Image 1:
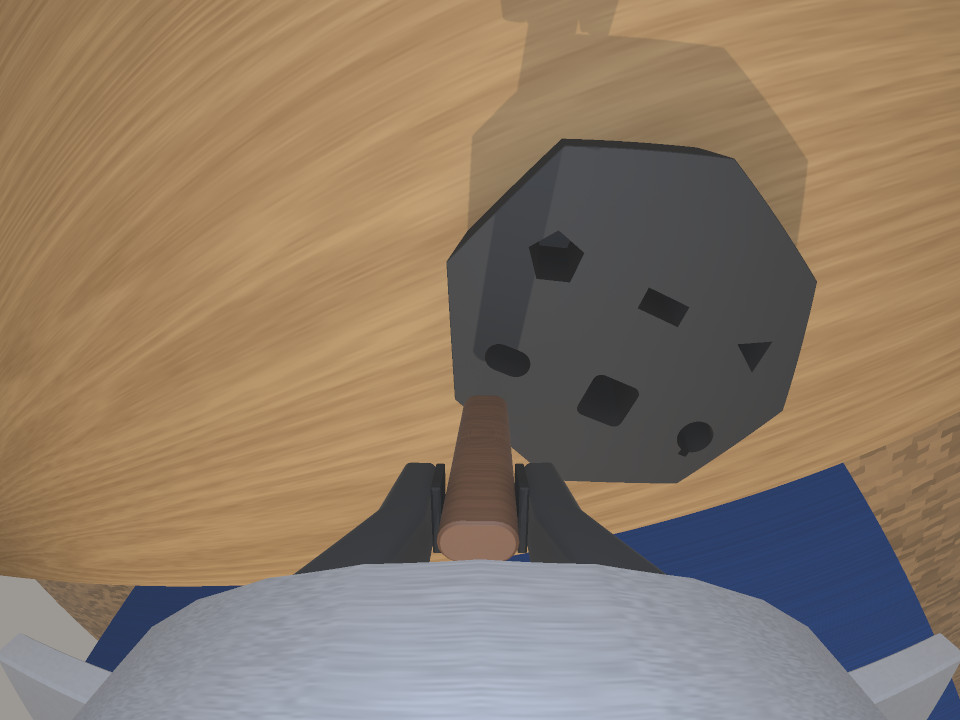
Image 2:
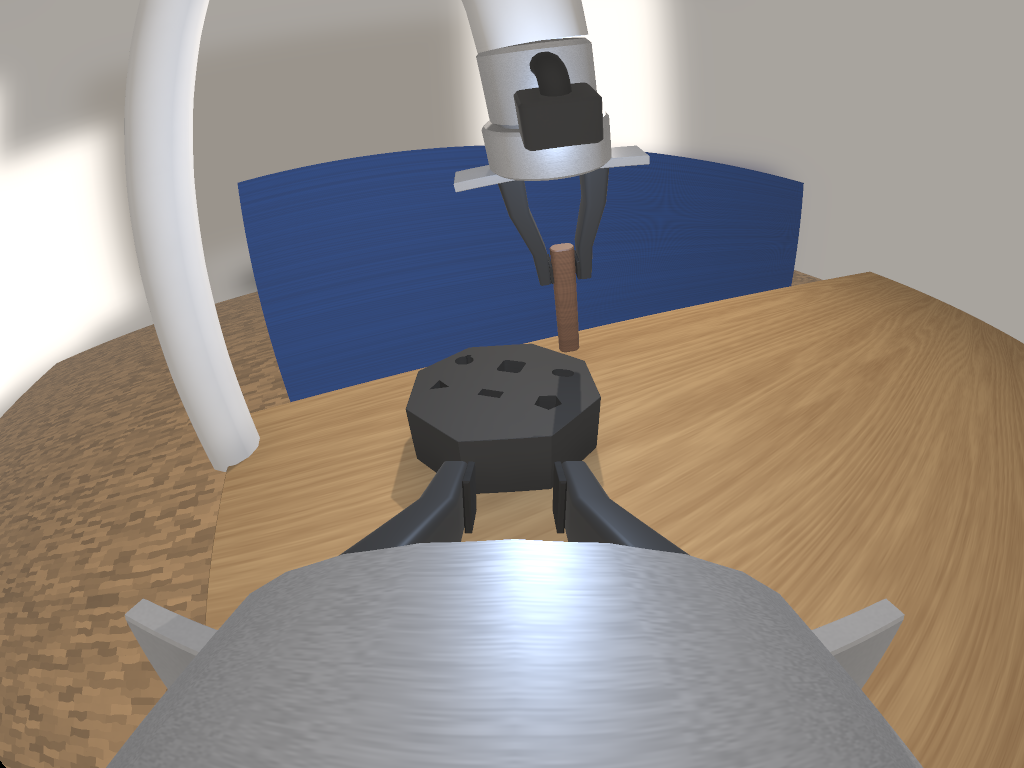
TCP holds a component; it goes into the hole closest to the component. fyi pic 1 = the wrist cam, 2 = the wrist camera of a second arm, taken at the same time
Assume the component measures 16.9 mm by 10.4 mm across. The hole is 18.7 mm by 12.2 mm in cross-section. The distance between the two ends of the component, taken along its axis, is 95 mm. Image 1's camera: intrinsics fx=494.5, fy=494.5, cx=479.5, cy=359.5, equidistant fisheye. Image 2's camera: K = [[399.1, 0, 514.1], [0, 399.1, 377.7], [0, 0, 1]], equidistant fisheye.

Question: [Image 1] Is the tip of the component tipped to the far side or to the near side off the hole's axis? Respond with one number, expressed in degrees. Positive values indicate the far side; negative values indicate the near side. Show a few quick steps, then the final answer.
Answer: If it were straight, the component would be seen about 35° from end-on
It's seen about 17° from end-on
Its rear end leans 35 - 17 = 18° to the near side, so its tip points to the far side
So: +18
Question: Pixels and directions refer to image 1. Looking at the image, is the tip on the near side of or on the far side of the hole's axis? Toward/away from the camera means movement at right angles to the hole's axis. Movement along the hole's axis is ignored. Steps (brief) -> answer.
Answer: Image 1: tip at x=485, y=408, hole at x=507, y=360
Image 2: tip at x=569, y=348, hole at x=562, y=372
Let g be the gap along the axis, d the offset away from image 1's camera, and s the offset to the right in image 1
s ≈ -4.7 mm
In image 1 it looks 19.4 mm out along the axis: 0.49 g + 0.87 d + 0.02 s = 19.4
In image 2 it looks 20.6 mm out along the axis: 0.88 g + 0.47 d + 0.01 s = 20.6
Solving: g = 16.4 mm, d = 13.1 mm
So: far side
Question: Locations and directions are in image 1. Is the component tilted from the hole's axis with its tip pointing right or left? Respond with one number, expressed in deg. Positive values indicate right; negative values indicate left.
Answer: -3
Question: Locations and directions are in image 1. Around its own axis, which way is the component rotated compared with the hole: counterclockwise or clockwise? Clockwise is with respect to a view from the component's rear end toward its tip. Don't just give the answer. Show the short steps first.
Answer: Across its tip, its midline runs from x=465, y=407 to x=505, y=408
Matched to the hole, that would run from x=467, y=400 to x=503, y=415
So it's rolled about 22° counterclockwise
So: counterclockwise
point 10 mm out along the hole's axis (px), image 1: x=505, y=373
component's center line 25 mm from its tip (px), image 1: x=484, y=429
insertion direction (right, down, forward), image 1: [0.14, -0.48, 0.87]
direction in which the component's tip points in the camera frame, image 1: [0.03, -0.20, 0.98]
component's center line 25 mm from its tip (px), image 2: x=567, y=325
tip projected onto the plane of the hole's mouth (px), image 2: x=568, y=365
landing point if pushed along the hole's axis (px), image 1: x=490, y=385
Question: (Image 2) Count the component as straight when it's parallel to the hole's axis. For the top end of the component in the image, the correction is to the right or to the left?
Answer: right
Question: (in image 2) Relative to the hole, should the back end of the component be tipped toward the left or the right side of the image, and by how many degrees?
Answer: Toward the right side, 4 degrees
